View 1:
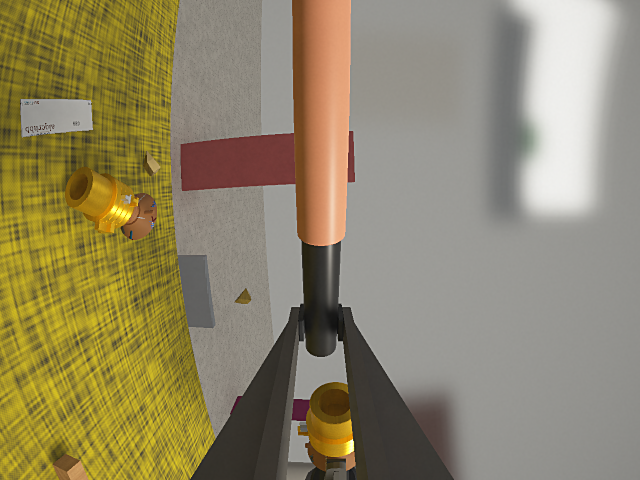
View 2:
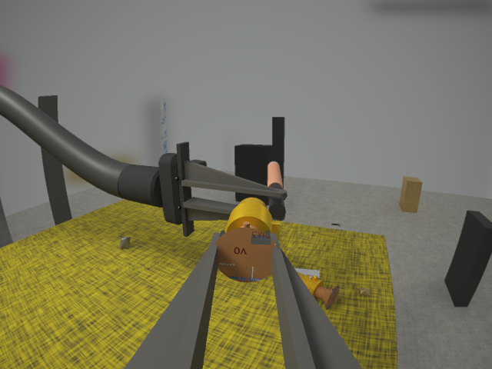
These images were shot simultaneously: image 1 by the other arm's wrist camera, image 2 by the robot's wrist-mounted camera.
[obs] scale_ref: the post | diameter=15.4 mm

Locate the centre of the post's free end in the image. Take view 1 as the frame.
(320, 345)

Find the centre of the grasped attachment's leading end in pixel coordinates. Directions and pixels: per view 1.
(335, 402)

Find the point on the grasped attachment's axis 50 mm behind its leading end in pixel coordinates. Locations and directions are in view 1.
(335, 439)

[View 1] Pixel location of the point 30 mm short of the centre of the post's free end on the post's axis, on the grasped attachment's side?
(320, 378)

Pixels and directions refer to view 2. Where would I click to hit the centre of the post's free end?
(277, 211)

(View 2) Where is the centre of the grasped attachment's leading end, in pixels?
(252, 212)

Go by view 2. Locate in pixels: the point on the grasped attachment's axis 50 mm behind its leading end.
(247, 242)

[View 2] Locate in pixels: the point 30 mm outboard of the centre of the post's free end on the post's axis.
(278, 226)

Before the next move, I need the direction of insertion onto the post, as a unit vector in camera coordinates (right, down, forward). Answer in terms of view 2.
[0.09, -0.30, 0.95]

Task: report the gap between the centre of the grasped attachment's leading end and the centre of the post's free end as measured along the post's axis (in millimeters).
20.6 mm

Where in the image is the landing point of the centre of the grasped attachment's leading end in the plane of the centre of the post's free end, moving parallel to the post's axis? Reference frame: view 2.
(253, 203)

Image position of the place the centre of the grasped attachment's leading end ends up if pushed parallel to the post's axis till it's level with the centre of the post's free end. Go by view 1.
(336, 379)

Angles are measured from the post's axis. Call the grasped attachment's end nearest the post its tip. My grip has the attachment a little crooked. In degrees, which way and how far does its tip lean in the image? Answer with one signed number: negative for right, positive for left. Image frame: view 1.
2°

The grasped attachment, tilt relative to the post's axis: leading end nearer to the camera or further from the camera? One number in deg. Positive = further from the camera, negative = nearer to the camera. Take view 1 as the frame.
-1

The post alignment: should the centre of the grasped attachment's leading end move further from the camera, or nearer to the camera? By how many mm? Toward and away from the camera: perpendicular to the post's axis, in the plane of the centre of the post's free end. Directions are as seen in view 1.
Further, 21.0 mm

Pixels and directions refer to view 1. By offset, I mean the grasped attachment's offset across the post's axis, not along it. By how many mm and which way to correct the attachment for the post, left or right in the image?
8.0 mm left

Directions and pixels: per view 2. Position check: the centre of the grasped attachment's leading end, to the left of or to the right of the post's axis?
Left

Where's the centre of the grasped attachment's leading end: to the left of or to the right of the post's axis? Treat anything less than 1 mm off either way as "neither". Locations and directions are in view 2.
Left
